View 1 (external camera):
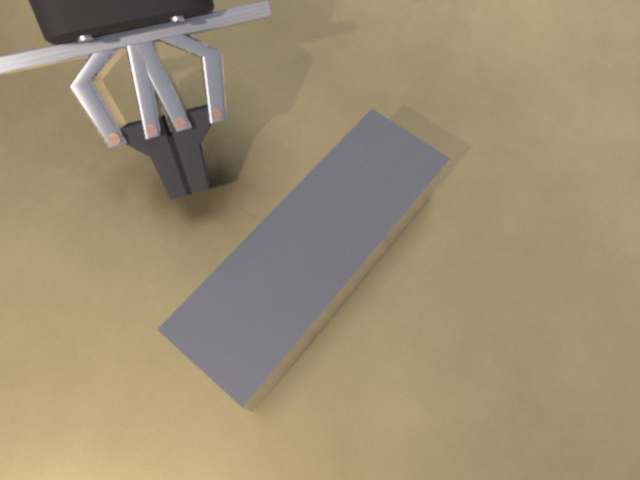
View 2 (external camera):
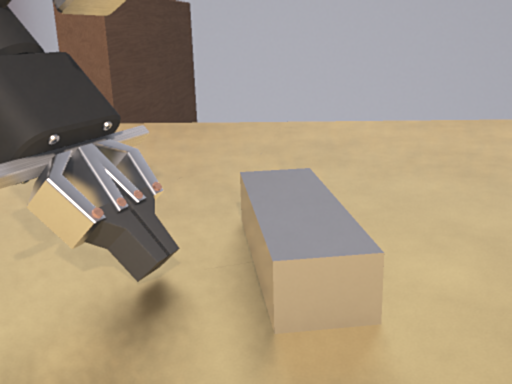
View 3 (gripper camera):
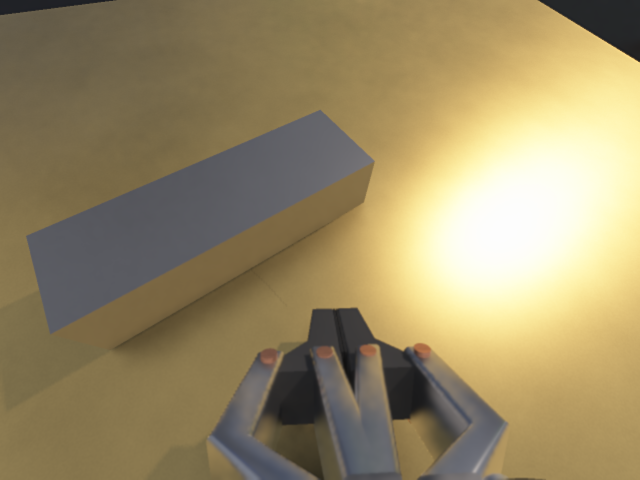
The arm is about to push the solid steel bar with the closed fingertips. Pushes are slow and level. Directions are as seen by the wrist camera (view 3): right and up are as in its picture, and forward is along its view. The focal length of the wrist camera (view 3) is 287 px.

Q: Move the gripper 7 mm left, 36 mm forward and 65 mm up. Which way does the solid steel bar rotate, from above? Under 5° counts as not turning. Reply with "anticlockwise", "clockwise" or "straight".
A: anticlockwise

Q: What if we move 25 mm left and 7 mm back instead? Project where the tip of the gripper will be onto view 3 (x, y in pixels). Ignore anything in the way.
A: (268, 334)
